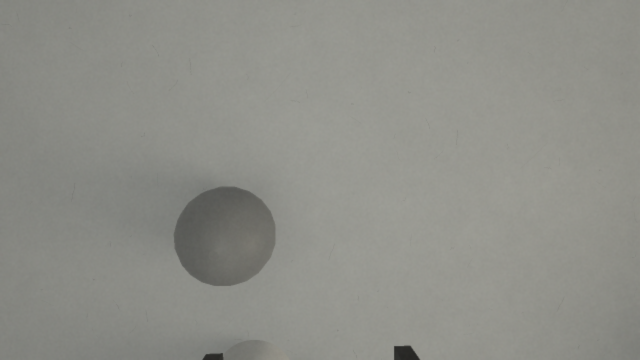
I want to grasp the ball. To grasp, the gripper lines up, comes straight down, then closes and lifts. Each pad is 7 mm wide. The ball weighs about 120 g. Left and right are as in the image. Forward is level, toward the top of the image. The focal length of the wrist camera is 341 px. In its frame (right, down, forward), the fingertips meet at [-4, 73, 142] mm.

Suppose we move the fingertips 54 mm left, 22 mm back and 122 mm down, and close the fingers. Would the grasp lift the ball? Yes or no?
No

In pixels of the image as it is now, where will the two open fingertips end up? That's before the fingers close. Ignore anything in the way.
[193, 271] and [285, 268]

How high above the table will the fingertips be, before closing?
31 mm

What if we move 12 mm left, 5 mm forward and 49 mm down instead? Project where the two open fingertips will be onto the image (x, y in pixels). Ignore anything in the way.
[223, 288] and [352, 283]
